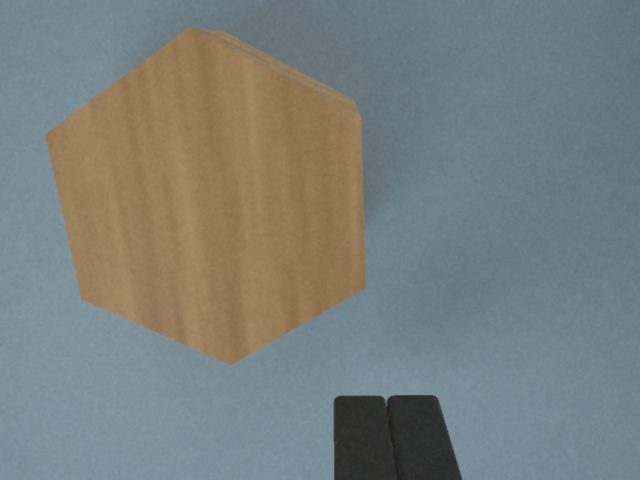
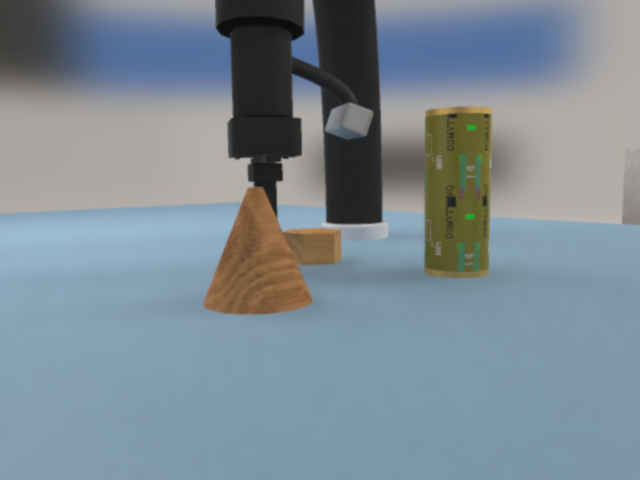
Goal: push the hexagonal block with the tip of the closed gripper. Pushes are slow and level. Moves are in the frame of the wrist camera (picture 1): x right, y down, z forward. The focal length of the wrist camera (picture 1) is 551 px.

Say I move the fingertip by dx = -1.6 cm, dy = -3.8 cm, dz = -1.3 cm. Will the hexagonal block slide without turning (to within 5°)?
No.

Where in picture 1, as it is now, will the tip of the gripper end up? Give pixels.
[306, 248]

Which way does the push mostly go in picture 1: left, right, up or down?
up

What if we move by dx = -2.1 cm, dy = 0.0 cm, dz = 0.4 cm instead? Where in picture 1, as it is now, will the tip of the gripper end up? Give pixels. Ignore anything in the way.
[284, 421]
